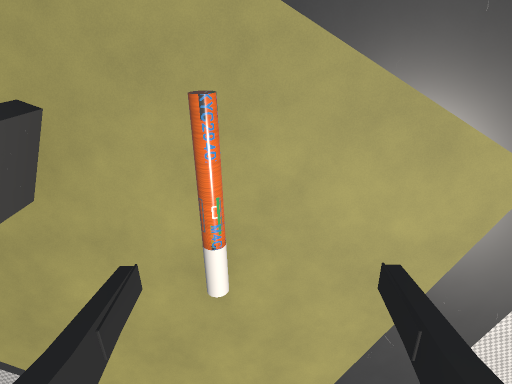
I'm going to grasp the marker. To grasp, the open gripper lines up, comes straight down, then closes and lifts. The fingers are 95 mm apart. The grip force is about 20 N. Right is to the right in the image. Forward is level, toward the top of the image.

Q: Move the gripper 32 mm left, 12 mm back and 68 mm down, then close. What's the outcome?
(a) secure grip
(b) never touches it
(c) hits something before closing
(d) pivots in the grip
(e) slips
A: b

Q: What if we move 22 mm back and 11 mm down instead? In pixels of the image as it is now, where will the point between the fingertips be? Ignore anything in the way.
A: (258, 299)

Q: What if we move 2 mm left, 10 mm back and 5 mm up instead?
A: (254, 305)

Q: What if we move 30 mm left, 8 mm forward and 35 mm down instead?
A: (198, 214)

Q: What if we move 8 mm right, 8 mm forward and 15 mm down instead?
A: (277, 239)
